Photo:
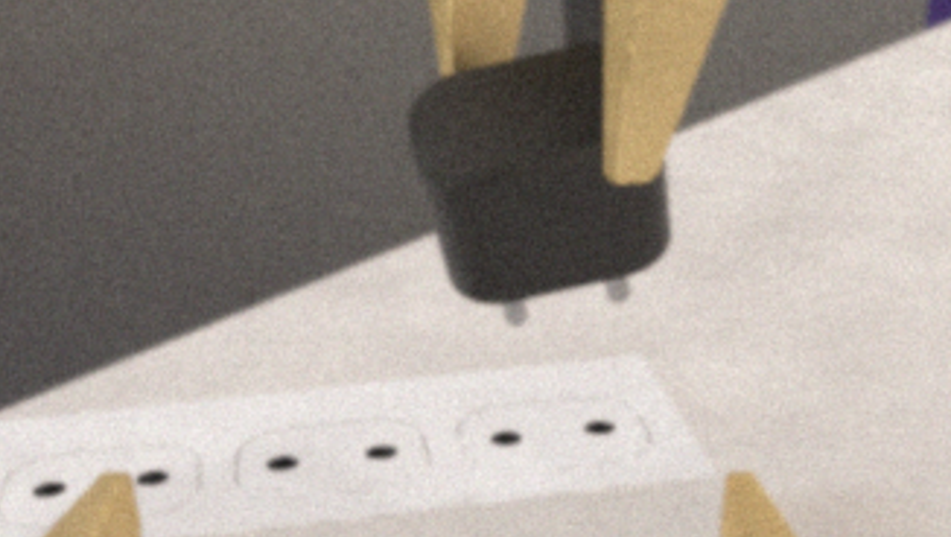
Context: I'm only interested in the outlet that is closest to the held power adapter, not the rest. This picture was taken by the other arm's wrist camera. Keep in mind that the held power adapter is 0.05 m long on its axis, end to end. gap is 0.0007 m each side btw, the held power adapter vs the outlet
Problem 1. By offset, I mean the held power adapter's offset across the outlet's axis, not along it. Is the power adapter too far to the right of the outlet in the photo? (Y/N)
Y

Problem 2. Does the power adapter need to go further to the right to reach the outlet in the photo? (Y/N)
N

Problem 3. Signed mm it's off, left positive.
-3 mm

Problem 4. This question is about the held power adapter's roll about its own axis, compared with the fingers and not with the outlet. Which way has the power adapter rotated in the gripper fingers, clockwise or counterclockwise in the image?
Clockwise

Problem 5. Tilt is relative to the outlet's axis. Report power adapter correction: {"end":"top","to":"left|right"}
{"end":"top","to":"right"}

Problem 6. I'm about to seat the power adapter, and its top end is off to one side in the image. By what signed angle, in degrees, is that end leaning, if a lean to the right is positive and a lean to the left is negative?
-6°

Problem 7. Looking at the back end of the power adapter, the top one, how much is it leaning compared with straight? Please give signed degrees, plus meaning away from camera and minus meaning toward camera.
-29°

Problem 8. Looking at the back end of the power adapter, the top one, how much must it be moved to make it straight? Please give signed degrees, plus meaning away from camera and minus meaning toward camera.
+29°

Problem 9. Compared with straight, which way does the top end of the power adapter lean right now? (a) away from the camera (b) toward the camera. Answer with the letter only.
b

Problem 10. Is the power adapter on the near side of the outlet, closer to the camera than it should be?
Yes

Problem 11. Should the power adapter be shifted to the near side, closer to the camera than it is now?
No
